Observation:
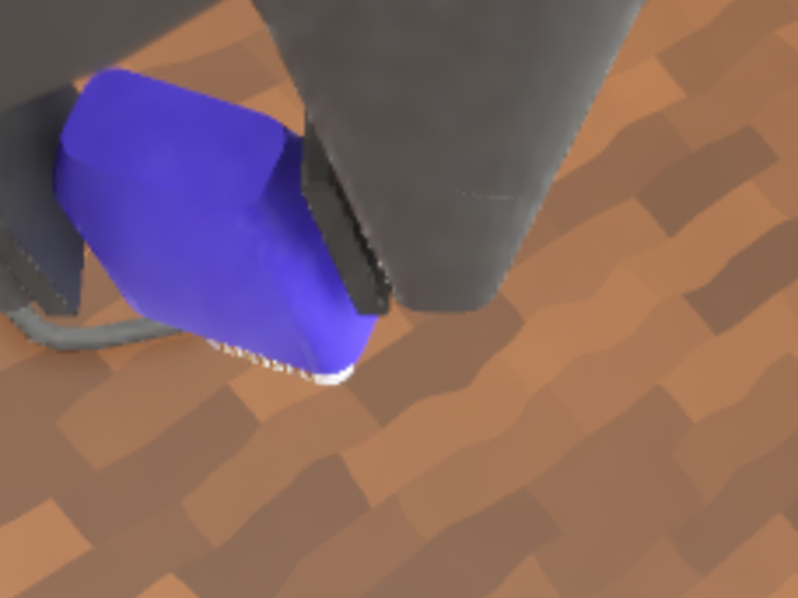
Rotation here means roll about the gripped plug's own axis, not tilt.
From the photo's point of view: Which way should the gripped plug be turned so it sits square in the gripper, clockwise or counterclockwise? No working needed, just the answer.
Counterclockwise
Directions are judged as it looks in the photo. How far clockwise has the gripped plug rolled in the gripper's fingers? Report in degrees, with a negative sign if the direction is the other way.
+19.5
